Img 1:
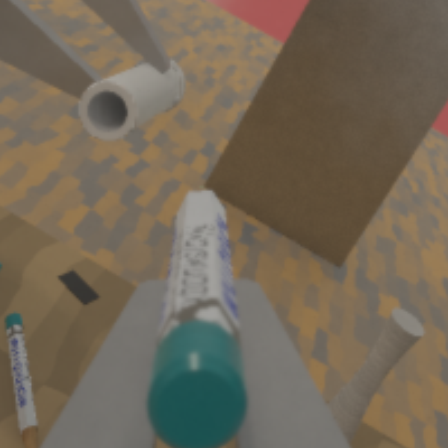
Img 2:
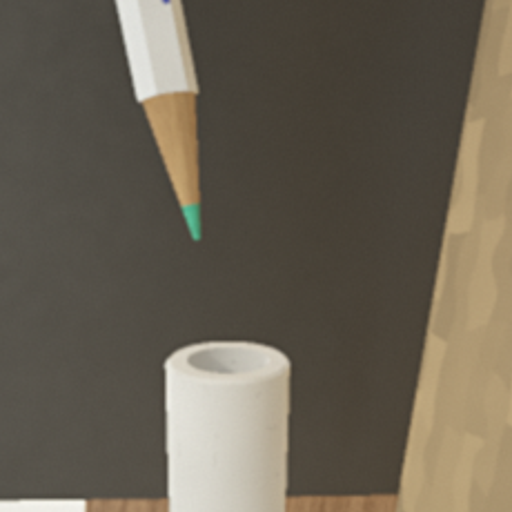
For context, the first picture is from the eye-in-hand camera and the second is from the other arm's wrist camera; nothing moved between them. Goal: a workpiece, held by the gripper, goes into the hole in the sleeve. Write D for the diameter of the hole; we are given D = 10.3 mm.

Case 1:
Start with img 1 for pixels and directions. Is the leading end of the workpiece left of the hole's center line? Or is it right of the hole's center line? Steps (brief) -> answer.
Leading end at [201, 187], hole at [107, 111]
Gap along the axis ≈ 10.4 mm
Pushed straight in, it lands at [210, 175]
Its miss has a component of 102.5 px right
Scale that way ≈ 3.97 px/mm
Offset = 102.5 / 3.97 = 25.8 mm
Final answer: right

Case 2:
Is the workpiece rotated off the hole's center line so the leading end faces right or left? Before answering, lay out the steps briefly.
Leading end at [201, 187]
50 mm back along its center line: [200, 255]
If it were straight, that would be at [136, 281]
The difference has a component of 62.4 px right
At about 6.22 px/mm, that's 62.4 / 6.22 = 10.0 mm
Its back end leans asin(10.0 / 50) = 12° that way, so its leading end points left
Final answer: left

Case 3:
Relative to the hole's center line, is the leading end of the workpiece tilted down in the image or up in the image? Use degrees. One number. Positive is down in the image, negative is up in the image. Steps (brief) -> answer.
Leading end at [201, 187]
50 mm back along its center line: [200, 255]
If it were straight, that would be at [136, 281]
The difference has a component of 26.4 px up in the image
At about 6.2 px/mm, that's 26.4 / 6.2 = 4.3 mm
Its back end leans asin(4.3 / 50) = 5° that way, so its leading end points down in the image
Final answer: 5

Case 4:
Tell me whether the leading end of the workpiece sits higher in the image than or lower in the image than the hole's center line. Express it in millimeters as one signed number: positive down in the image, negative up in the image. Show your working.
Leading end at [201, 187], hole at [107, 111]
Gap along the axis ≈ 10.4 mm
Pushed straight in, it lands at [210, 175]
Its miss has a component of 60.4 px down in the image
Scale that way ≈ 4.02 px/mm
Offset = 60.4 / 4.02 = 15.0 mm
Final answer: 15.0
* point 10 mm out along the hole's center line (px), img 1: [92, 119]
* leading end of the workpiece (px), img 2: [197, 238]
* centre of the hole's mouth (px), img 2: [228, 359]
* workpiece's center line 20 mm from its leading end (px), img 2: [171, 109]
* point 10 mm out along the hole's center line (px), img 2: [228, 280]
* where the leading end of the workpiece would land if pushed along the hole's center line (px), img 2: [198, 301]

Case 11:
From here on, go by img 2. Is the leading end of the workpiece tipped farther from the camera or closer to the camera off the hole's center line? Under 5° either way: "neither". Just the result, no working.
closer
